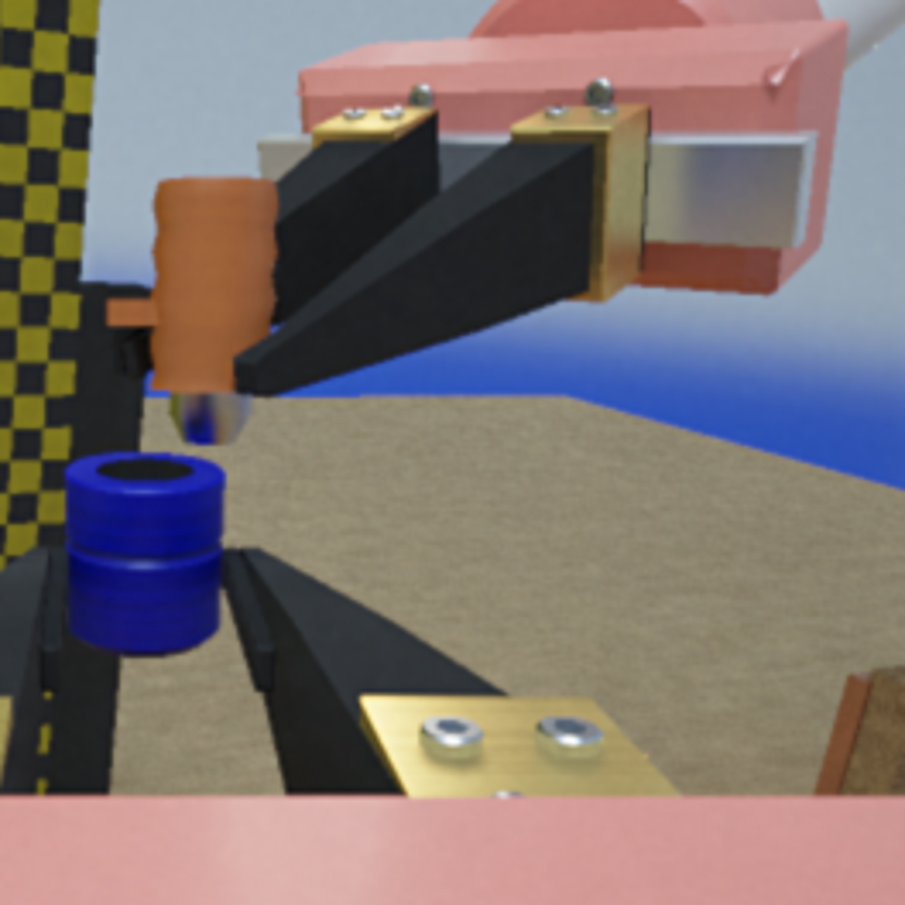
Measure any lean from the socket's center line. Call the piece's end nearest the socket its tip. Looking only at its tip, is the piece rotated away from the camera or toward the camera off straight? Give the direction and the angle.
Toward the camera, 7°

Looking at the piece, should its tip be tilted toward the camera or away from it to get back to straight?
away

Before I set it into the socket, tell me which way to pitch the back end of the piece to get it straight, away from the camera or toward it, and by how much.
Toward the camera by 7°

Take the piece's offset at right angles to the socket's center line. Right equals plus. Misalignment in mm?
8.9 mm

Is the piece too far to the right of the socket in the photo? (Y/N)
Y

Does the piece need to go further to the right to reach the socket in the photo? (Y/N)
N

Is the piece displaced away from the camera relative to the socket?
Yes
